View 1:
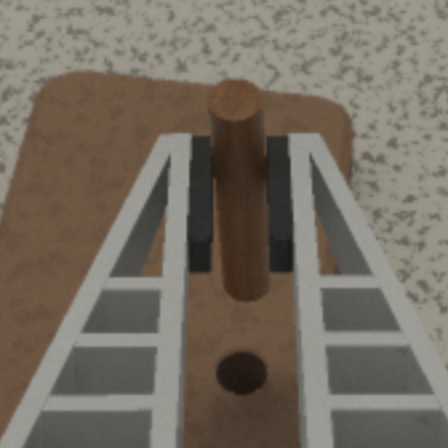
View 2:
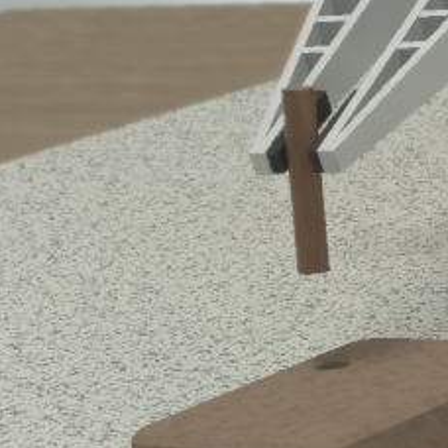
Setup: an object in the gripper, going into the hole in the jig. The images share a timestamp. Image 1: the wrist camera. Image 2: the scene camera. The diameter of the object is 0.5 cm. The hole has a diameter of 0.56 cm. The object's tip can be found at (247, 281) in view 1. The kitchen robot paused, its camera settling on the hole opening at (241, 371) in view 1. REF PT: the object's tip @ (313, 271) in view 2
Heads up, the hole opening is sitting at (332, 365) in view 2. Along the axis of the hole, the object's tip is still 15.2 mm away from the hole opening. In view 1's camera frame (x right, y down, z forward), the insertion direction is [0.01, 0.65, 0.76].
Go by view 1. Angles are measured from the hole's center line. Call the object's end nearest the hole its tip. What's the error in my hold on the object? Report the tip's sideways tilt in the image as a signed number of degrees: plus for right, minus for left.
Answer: 2.1°
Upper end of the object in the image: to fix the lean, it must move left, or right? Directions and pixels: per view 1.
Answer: right
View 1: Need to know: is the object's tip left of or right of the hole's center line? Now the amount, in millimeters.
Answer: Right, 0.6 mm
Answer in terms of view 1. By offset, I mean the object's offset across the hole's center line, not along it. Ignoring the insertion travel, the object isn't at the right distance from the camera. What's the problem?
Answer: It's too far from the camera.
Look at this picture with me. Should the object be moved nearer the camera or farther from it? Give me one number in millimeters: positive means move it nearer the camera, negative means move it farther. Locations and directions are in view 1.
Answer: +0.7 mm
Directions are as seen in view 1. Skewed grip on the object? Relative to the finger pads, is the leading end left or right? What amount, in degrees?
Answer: Right, 2.1°
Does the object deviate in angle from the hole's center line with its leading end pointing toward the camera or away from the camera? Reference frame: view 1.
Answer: Away
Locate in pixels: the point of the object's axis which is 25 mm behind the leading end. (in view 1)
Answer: (237, 125)
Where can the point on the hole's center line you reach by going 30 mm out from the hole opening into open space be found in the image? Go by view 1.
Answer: (240, 196)
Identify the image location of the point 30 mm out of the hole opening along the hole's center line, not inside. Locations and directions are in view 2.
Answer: (306, 176)
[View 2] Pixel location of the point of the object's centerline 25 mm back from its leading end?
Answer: (299, 111)
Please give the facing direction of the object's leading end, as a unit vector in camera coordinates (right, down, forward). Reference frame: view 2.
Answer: [0.07, 0.97, 0.21]
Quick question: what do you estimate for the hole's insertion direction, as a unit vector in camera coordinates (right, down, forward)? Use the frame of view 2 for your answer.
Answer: [0.12, 0.97, 0.22]
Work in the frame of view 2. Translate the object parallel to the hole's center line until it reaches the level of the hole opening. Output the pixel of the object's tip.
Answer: (326, 366)
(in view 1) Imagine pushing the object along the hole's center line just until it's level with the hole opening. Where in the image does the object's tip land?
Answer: (247, 365)
